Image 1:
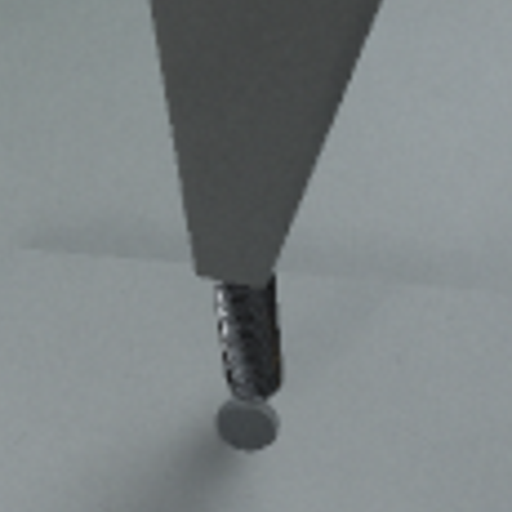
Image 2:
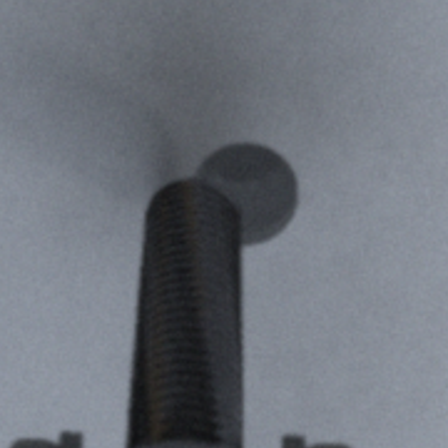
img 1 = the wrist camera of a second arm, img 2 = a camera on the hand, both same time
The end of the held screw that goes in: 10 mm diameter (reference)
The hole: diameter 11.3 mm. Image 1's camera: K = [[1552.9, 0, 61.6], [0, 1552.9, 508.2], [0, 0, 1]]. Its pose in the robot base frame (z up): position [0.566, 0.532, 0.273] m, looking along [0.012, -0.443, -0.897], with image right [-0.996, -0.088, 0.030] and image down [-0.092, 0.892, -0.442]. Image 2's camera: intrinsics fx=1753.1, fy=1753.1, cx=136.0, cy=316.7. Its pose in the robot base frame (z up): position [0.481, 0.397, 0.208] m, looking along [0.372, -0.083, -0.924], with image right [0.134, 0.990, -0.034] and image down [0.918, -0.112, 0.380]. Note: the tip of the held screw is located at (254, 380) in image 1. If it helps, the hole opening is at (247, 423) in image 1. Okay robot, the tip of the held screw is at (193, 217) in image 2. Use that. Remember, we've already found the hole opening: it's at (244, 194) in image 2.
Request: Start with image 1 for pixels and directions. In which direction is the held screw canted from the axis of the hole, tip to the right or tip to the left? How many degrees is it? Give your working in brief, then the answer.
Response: Tip at (254, 380)
20 mm back along its center line: (247, 311)
If it were straight, that would be at (272, 316)
The difference has a component of 25.4 px to the left
At about 6.17 px/mm, that's 25.4 / 6.17 = 4.1 mm
Its rear end leans asin(4.1 / 20) = 12° that way, so its tip points to the right
=> 12° right

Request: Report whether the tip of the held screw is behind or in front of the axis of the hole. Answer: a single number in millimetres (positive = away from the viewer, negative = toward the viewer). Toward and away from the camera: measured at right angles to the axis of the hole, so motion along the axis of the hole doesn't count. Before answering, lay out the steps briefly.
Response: Image 1: tip at (254, 380), hole at (247, 423)
Image 2: tip at (193, 217), hole at (244, 194)
Let g be the gap along the axis, d the offset away from image 1's camera, and s the offset to the right in image 1
s ≈ -0.8 mm
In image 1 it looks 7.5 mm out along the axis: 0.51 g + 0.86 d = 7.5
In image 2 it looks -5.3 mm across the axis (right is positive): -0.99 d + 0.15 s = -5.3
Solving: g = 5.9 mm, d = 5.2 mm
=> 5.2

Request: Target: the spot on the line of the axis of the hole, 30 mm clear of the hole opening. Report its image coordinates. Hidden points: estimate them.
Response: (273, 330)

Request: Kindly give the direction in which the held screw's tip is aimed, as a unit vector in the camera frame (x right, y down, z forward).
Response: [0.17, 0.49, 0.86]

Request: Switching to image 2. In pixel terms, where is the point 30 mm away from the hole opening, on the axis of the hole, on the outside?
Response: (252, 303)

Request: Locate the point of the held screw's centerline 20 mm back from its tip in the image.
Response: (188, 331)

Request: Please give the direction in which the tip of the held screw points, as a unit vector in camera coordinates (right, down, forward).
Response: [0.05, -0.56, 0.83]

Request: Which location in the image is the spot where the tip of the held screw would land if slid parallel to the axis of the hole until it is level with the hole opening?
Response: (193, 198)

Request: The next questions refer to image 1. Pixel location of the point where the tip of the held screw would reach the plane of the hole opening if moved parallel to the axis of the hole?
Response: (250, 397)

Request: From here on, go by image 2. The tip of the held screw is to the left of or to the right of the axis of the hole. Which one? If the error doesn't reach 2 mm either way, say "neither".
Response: left

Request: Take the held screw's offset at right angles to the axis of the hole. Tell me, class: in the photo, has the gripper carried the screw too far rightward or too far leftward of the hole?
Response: It has carried it too far leftward.
